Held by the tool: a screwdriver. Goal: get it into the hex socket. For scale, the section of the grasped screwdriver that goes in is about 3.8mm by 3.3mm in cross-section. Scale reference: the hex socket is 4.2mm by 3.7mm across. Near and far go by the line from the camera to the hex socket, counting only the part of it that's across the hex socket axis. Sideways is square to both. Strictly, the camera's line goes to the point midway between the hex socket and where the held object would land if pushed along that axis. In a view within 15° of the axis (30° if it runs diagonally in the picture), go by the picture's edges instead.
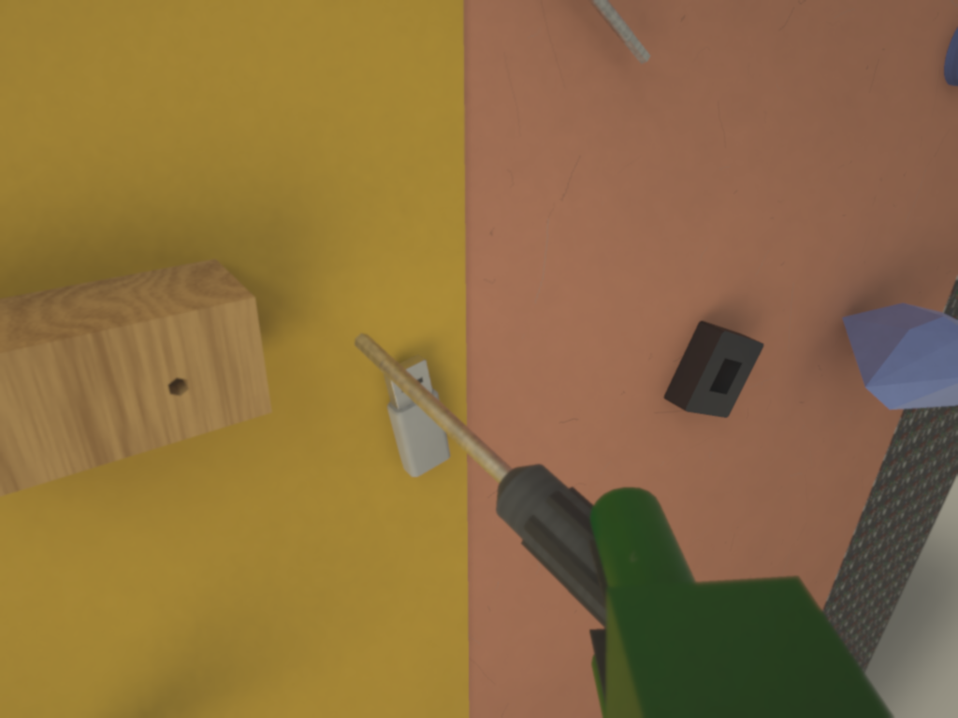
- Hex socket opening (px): [178, 386]
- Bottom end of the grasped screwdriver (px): [360, 339]
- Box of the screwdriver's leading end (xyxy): [354, 332, 366, 345]
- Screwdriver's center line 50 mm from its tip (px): [511, 481]
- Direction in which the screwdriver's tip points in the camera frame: [-0.65, -0.55, 0.53]
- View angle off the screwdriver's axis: 50 degrees
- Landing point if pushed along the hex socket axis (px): [354, 334]
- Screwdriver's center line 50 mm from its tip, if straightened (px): [493, 450]
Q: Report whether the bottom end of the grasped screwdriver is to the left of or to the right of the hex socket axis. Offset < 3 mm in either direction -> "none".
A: Right
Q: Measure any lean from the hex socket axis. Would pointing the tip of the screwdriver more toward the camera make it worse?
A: Yes
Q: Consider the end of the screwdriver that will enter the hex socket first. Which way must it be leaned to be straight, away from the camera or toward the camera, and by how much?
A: Away from the camera, 14°
